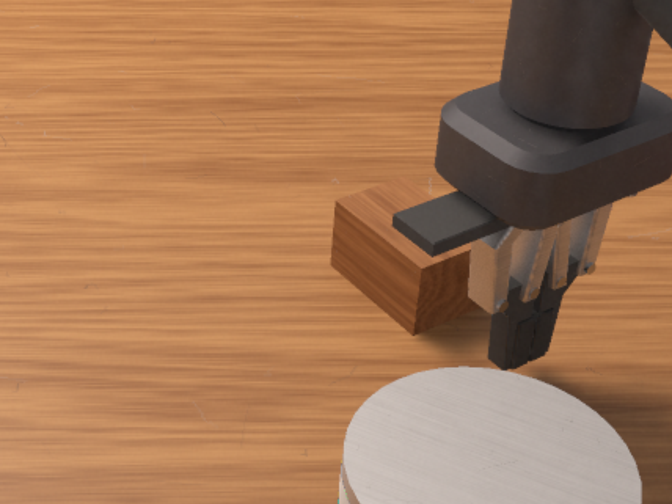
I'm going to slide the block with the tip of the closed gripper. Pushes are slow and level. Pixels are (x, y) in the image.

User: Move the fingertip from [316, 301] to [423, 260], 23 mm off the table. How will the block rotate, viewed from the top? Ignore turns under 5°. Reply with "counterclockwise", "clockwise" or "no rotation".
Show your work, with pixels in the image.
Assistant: In the image, it goes mostly right.
The center of mass is at [408, 253]. Projected to the push's height, it's at [410, 241].
The push's line passes below the center of mass.
Pushing right, below the center of mass, turns it counterclockwise.
Answer: counterclockwise
